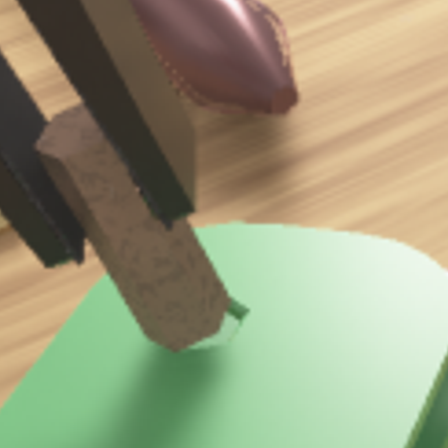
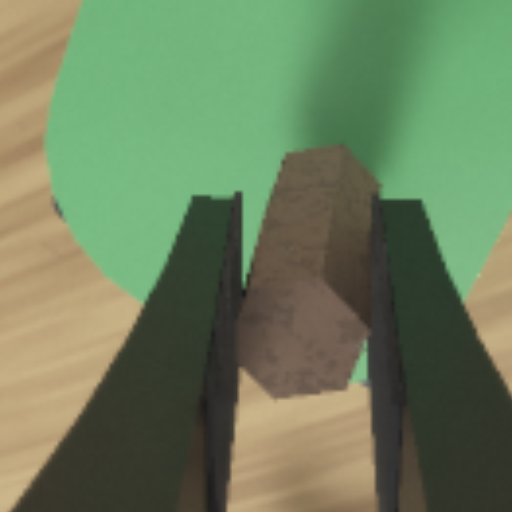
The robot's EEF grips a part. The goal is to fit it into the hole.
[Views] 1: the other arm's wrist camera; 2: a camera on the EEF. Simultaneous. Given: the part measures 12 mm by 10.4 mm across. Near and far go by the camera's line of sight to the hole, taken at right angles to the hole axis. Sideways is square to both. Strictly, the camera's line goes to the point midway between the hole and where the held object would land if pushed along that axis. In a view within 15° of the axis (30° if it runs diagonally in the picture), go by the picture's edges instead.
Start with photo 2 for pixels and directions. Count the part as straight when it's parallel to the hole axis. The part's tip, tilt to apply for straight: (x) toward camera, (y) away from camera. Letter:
x
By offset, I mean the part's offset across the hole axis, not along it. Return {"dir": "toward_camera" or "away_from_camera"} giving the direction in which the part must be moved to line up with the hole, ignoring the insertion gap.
{"dir": "away_from_camera"}
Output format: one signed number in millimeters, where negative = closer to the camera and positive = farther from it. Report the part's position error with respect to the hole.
-3.2
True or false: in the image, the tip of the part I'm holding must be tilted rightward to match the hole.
True
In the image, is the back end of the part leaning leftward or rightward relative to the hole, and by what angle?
Rightward, 10.6°
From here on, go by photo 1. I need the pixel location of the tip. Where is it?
[189, 319]
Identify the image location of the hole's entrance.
[197, 319]
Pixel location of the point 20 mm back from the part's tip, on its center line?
[123, 204]
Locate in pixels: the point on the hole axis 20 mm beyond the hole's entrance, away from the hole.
[176, 191]
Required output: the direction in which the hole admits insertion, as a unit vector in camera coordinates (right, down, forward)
[0.14, 0.92, 0.36]
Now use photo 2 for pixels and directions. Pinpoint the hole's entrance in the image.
[327, 212]
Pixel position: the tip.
[324, 194]
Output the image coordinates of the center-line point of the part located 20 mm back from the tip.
[309, 277]
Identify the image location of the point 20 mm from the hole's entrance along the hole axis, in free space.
[255, 302]
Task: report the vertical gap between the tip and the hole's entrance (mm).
2.8
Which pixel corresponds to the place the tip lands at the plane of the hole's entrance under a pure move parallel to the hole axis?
[333, 184]
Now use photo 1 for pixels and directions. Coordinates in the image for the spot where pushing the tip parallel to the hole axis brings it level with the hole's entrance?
[192, 336]
